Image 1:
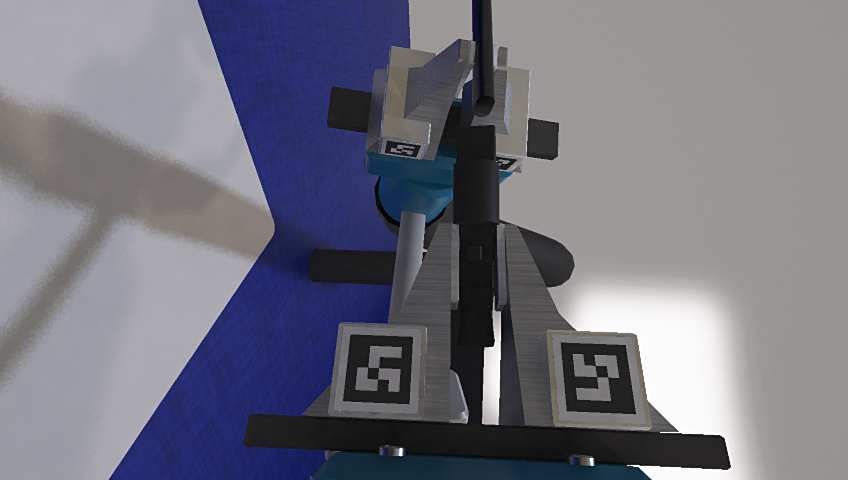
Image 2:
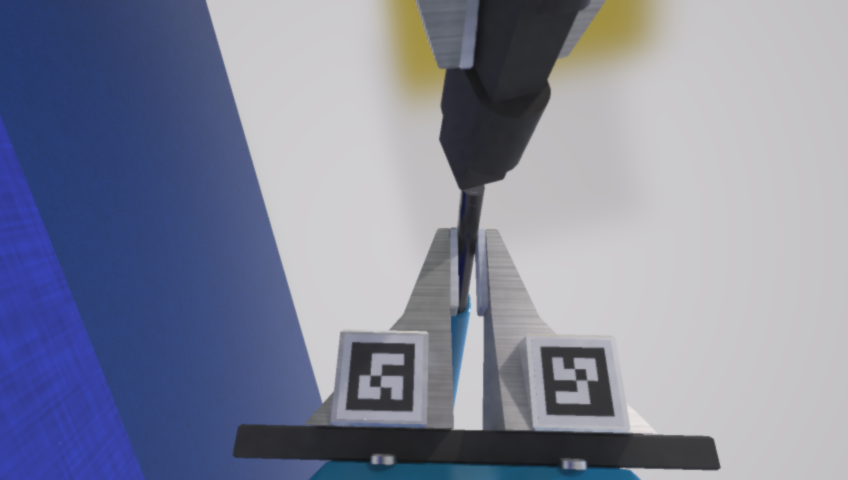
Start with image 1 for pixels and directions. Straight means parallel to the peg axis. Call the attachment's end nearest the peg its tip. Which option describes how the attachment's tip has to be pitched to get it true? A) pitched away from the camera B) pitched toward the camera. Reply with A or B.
A
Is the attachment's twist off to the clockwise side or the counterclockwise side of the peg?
counterclockwise
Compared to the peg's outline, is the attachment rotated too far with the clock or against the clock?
against
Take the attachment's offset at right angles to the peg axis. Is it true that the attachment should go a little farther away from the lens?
No
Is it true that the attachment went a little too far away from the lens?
Yes
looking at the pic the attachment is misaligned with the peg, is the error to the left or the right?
to the left
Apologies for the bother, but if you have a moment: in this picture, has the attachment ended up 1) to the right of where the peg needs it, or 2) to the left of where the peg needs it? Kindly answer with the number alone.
2
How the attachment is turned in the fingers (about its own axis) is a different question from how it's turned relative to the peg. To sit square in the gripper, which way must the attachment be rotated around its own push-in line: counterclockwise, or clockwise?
It must be rotated clockwise, by 9 degrees.
